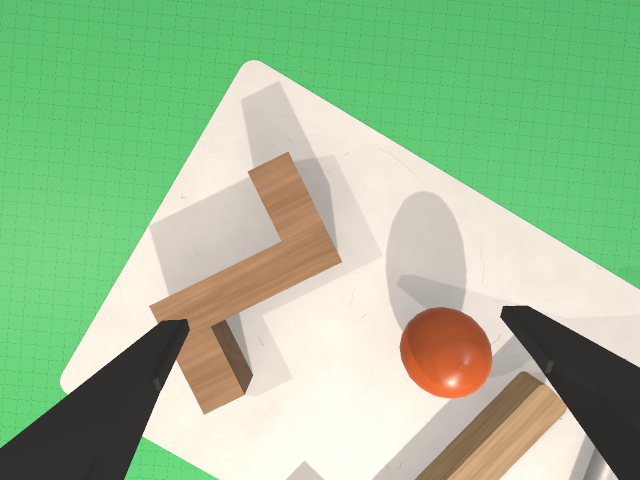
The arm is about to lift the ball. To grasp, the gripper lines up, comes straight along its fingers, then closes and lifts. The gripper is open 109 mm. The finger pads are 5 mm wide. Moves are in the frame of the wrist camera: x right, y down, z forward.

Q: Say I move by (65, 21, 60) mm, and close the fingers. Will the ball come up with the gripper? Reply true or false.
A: false

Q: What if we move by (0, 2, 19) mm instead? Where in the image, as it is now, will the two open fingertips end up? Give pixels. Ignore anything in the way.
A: (207, 318) and (475, 307)

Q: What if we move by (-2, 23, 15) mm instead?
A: (200, 371) and (475, 359)

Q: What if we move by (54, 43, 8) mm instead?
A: (342, 433) and (631, 419)

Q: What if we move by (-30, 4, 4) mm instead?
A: (109, 332) and (411, 319)

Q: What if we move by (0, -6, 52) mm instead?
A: (229, 285) and (445, 276)

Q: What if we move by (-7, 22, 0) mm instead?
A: (168, 387) and (480, 373)

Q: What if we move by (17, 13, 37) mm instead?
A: (257, 332) and (493, 322)
